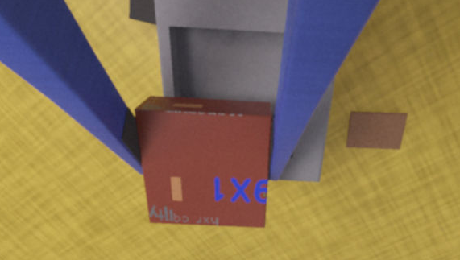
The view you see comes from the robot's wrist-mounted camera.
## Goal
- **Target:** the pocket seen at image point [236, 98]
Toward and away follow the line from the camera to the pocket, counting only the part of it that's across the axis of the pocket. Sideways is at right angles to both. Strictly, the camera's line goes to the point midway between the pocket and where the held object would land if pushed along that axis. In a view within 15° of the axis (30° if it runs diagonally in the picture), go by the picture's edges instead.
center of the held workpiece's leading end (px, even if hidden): [212, 154]
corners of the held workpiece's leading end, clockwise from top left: [151, 96], [270, 103], [264, 202], [163, 198]
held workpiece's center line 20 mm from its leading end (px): [206, 173]
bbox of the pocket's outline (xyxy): [168, 25, 304, 157]
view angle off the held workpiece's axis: 25°
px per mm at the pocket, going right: 2.3

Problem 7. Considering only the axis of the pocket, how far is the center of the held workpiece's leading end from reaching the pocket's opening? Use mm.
Hard to tell from nearly end-on: about 0 to 14 mm. A look from the side would help.
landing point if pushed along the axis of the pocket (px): [213, 151]

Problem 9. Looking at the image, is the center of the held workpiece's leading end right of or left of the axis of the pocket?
left

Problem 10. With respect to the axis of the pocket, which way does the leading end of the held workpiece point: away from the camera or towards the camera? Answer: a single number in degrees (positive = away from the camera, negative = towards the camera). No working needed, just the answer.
0

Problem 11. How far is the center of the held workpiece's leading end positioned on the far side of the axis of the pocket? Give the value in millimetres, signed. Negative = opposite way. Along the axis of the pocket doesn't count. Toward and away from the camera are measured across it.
28.1

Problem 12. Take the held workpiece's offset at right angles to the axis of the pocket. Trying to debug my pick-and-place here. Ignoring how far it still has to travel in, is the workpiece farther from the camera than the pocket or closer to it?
Farther
